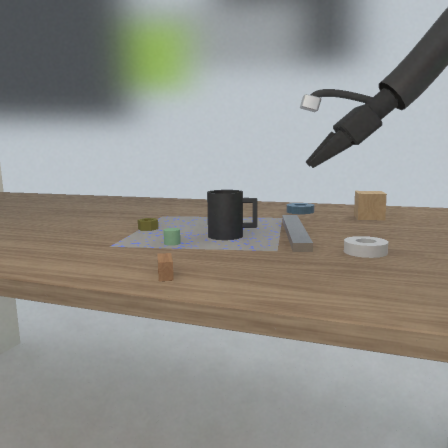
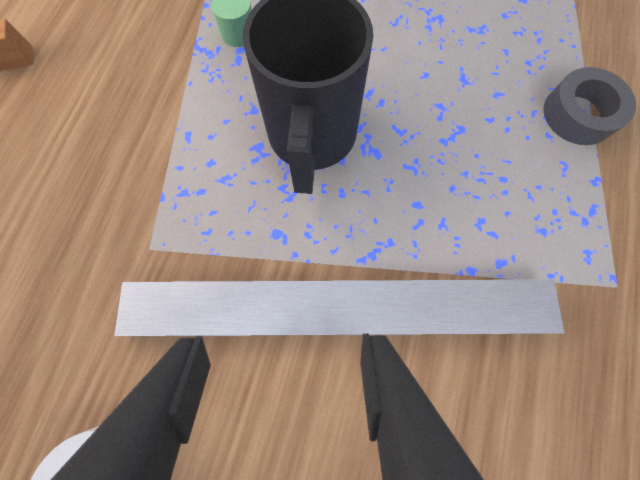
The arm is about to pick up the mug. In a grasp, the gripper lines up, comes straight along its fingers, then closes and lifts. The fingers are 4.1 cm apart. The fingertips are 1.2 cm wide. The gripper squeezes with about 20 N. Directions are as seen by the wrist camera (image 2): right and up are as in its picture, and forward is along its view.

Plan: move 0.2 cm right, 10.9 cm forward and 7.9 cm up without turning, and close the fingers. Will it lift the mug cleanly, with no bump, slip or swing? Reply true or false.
true
